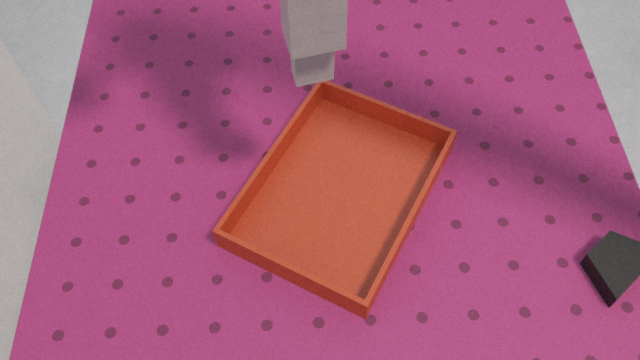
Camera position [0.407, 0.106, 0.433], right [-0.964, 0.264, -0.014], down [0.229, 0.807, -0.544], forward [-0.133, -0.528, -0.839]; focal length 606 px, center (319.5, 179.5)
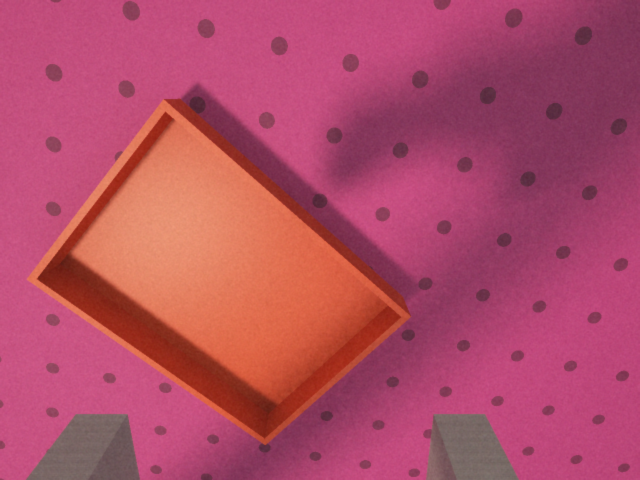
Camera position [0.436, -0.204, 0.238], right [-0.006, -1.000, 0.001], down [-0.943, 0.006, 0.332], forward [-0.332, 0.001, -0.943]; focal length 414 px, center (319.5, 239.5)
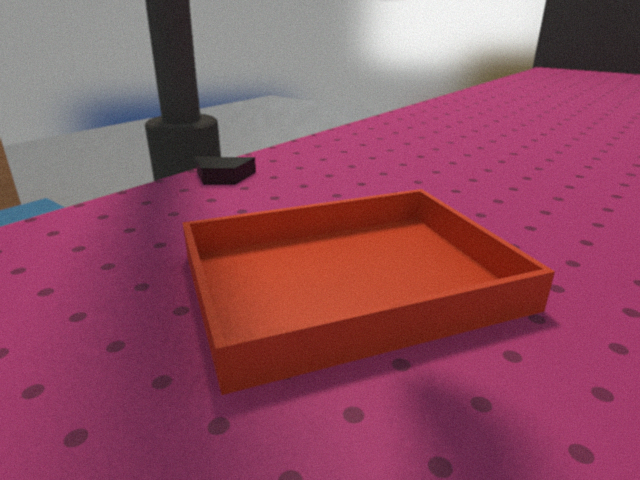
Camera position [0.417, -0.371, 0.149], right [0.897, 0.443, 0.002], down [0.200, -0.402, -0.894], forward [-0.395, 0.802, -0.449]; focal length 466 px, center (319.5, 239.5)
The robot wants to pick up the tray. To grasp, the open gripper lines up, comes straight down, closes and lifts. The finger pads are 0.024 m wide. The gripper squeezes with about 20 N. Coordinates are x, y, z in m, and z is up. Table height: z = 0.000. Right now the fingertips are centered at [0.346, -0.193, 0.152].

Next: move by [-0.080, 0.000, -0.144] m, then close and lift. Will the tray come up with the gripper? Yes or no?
Yes

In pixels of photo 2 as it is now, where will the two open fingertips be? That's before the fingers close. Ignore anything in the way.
[245, 366] and [365, 366]
